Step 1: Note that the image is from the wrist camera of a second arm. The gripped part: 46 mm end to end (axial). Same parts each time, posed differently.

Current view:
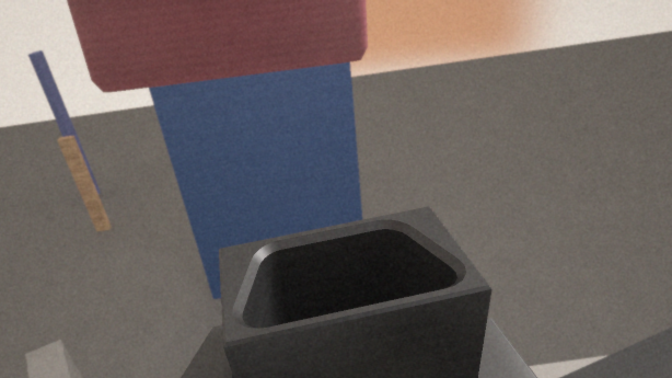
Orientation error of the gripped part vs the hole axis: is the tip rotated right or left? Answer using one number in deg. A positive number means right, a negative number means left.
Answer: -2
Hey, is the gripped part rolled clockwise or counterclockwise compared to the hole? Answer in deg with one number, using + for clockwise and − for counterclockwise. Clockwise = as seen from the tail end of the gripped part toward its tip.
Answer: -1
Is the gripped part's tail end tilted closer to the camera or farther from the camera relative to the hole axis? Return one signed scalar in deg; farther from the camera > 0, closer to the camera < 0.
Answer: 10
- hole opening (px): (341, 264)
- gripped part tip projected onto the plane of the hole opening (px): (277, 270)

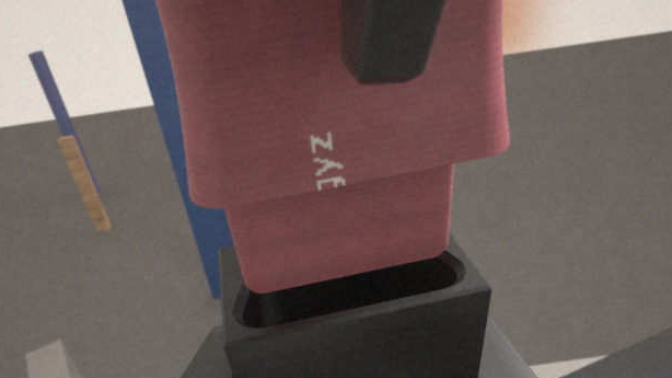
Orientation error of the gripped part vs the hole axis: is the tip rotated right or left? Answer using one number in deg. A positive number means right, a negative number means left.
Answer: 0
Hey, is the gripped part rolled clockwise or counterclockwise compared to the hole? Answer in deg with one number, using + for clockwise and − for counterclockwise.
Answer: 0
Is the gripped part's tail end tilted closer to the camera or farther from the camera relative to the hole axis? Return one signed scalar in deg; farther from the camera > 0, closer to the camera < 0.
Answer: 0
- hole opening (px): (341, 264)
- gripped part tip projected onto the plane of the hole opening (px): (341, 264)

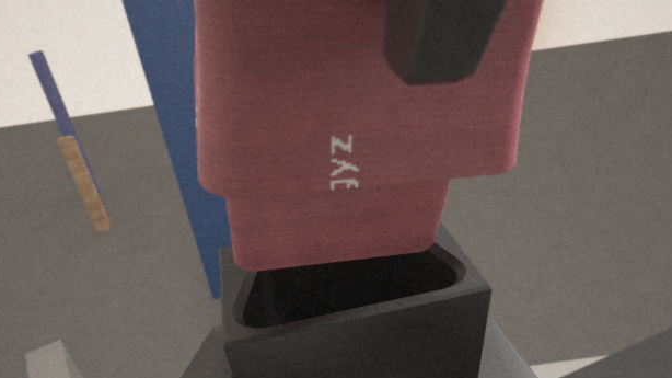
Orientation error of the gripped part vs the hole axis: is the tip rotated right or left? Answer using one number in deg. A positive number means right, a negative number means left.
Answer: -8
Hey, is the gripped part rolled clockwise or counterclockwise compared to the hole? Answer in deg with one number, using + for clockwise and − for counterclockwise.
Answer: 0
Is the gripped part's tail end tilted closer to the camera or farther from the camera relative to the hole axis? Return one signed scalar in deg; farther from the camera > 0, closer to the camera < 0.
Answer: -6
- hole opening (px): (341, 264)
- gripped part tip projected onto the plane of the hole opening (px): (331, 257)

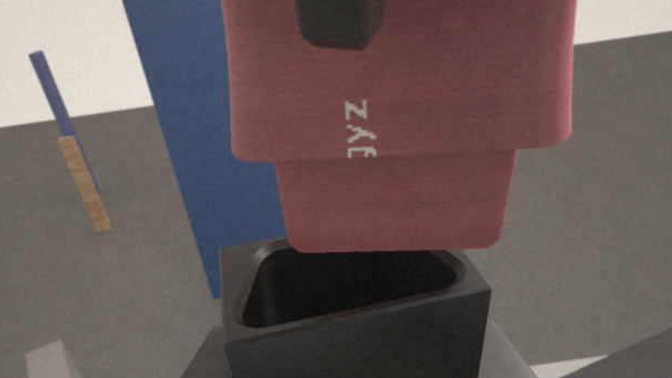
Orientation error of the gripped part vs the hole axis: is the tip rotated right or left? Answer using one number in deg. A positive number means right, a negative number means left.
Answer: 0
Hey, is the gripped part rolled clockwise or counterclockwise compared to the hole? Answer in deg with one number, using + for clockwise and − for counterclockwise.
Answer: 17
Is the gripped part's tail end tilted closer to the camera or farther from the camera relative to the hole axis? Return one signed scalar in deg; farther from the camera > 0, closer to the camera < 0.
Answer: -2
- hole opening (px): (341, 264)
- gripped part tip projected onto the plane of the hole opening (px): (391, 254)

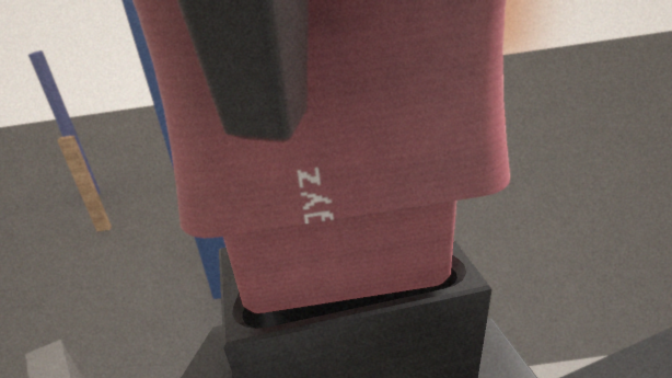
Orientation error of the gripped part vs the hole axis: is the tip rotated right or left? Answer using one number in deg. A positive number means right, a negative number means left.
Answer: 0
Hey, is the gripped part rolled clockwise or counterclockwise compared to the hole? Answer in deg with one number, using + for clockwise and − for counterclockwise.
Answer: 5
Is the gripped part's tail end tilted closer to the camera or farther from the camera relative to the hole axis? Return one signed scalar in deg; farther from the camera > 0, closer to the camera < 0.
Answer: 0
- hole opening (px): (341, 264)
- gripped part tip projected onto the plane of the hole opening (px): (342, 275)

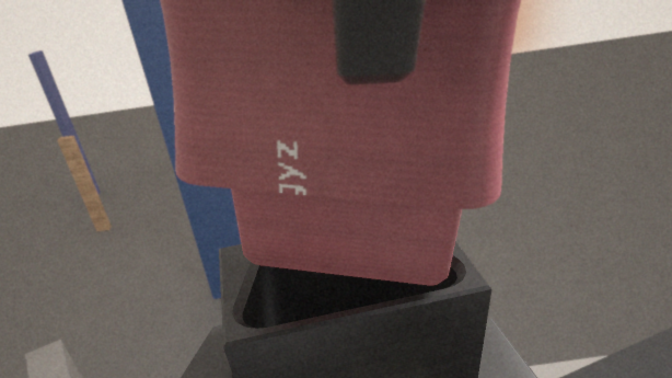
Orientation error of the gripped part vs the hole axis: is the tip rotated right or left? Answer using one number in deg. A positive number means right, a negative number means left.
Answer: -4
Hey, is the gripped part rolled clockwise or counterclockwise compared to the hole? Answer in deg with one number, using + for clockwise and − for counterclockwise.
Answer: 23
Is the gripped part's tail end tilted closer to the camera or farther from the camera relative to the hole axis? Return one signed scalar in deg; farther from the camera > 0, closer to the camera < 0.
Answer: -4
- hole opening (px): (341, 264)
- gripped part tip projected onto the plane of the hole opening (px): (350, 263)

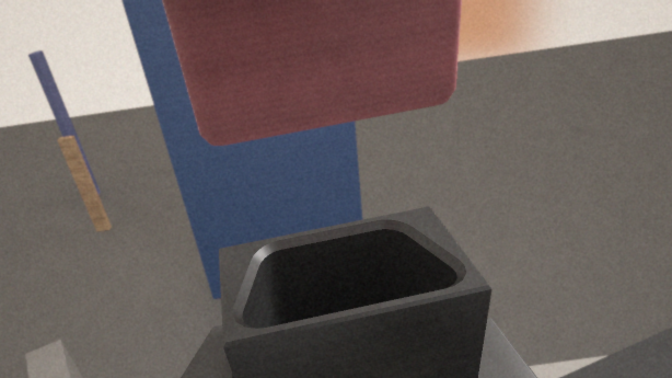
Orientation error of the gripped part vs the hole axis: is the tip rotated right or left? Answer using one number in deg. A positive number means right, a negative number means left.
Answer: 0
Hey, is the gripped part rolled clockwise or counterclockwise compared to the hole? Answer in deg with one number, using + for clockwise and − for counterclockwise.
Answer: 0
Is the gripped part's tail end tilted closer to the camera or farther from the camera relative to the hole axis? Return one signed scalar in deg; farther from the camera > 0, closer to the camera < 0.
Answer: 0
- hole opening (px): (341, 264)
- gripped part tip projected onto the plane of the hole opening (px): (338, 265)
